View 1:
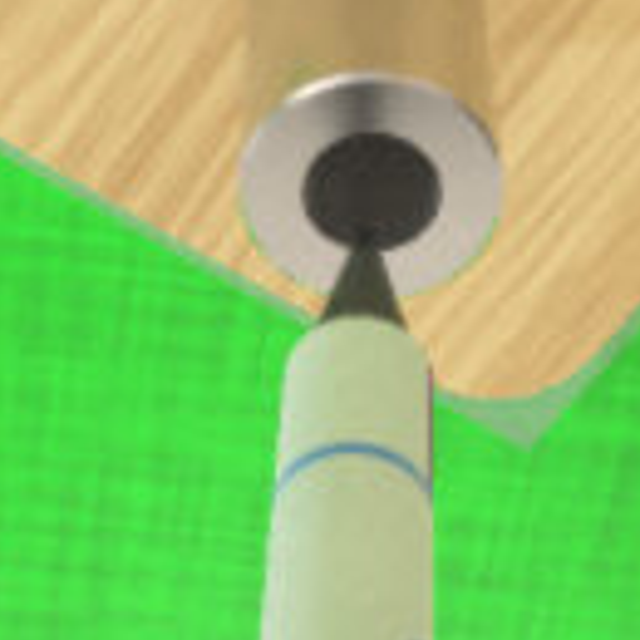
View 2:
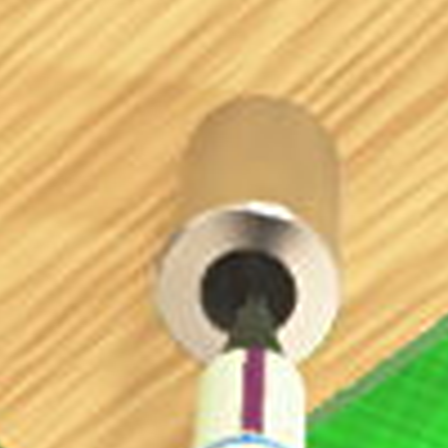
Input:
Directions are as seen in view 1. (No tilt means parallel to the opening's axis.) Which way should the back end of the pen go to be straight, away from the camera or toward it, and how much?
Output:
Away from the camera, 4 degrees.
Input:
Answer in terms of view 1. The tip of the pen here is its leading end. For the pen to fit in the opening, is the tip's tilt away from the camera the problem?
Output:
Yes
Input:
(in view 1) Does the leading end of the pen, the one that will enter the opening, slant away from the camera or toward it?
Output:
away
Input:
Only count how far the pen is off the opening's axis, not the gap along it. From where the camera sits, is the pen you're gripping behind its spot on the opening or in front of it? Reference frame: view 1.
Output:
Behind
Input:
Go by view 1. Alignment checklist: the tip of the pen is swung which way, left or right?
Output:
right
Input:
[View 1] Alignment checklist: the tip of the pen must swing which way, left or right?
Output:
left
